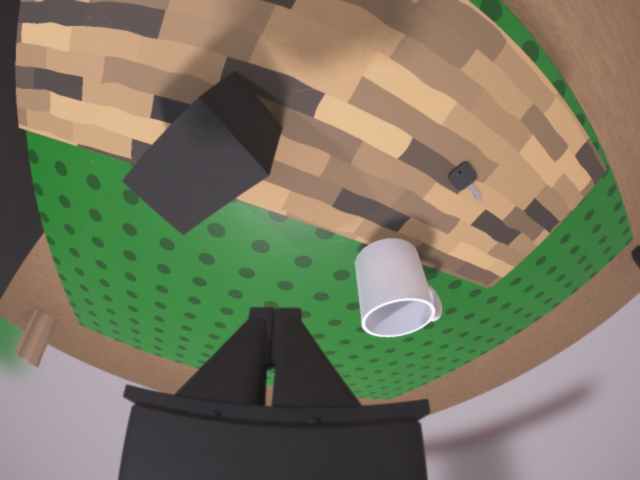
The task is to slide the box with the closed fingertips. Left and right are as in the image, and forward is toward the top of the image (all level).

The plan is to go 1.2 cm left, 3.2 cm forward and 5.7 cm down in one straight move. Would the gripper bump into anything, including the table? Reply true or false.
false
